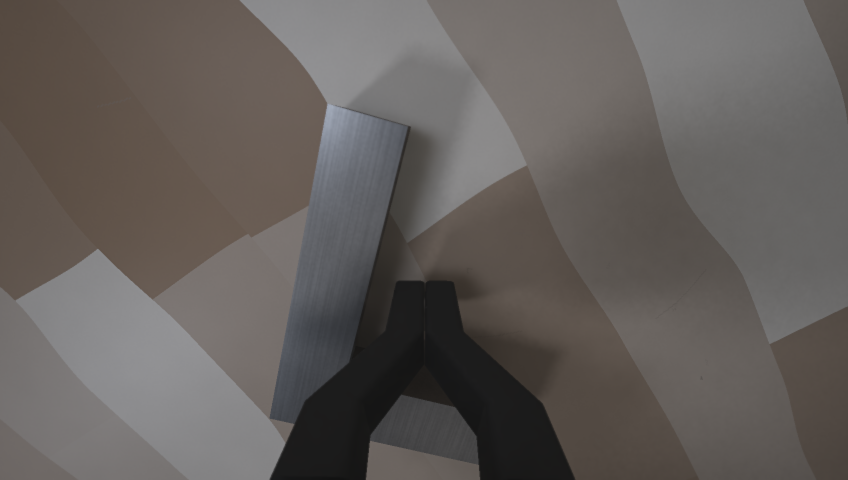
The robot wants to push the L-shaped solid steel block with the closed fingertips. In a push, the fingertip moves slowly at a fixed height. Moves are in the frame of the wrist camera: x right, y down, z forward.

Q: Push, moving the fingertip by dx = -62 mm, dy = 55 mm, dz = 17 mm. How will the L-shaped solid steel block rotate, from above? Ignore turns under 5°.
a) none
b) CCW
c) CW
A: c
